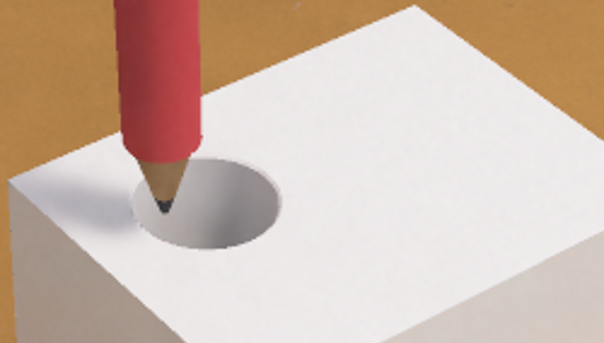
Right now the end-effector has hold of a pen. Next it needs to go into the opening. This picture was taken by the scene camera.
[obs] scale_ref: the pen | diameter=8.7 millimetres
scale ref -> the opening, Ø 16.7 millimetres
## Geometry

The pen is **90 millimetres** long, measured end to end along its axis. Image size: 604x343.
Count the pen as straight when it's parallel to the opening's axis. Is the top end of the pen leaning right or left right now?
Left
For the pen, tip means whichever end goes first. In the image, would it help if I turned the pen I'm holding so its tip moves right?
No
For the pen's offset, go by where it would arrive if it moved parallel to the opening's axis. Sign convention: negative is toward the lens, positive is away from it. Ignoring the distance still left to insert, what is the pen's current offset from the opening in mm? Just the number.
-4.6
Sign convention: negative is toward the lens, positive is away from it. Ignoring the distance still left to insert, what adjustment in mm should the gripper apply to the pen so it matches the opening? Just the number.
4.6
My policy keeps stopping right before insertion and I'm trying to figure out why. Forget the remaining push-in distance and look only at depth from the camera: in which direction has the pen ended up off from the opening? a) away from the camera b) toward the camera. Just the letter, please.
b
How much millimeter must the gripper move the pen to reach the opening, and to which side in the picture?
4.5 mm to the right
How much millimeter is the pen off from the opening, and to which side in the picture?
4.5 mm to the left
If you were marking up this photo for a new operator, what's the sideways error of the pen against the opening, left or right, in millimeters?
Left, 4.5 mm
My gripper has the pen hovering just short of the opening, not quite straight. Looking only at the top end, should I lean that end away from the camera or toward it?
Away from the camera.
